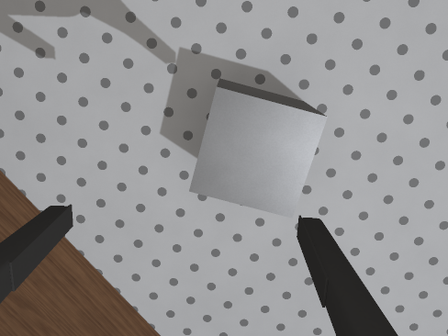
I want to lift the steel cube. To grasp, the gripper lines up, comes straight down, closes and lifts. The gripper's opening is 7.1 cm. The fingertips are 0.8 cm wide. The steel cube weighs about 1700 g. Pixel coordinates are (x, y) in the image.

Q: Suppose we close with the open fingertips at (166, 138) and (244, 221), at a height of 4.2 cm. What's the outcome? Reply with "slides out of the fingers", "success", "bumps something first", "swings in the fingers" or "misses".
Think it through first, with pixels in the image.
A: Way in: clear.
The fingers overlap it by 1.9 cm from their tips.
They meet a corner or a slope.
That's too steep for friction to hold.
Answer: slides out of the fingers
